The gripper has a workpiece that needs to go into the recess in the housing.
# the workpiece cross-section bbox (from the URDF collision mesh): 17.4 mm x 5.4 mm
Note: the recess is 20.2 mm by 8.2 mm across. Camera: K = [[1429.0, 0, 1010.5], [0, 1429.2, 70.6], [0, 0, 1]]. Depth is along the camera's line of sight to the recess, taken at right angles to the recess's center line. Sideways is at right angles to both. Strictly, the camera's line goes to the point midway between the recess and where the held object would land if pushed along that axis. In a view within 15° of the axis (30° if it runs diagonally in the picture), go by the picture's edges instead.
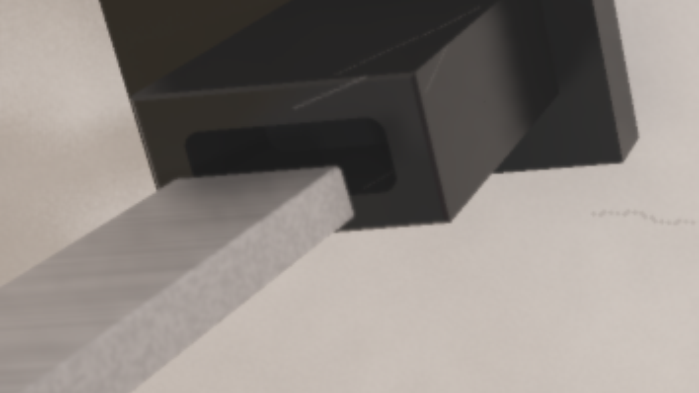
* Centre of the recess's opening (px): (291, 162)
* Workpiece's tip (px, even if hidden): (266, 196)
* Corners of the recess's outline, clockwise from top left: (180, 132), (381, 115), (400, 191), (202, 207)
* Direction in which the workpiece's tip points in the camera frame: [0.10, -0.33, 0.94]
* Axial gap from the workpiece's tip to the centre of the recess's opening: 5.8 mm
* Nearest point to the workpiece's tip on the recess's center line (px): (263, 185)
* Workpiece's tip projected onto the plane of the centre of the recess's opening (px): (294, 172)
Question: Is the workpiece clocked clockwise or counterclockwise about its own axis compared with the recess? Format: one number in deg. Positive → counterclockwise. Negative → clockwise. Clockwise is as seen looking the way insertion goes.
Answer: 2.3
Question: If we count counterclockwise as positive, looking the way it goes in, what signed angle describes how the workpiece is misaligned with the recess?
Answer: 2.3°
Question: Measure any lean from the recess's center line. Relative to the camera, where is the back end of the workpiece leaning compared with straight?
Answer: Away from the camera
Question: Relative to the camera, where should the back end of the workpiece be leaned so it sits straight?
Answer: Toward the camera
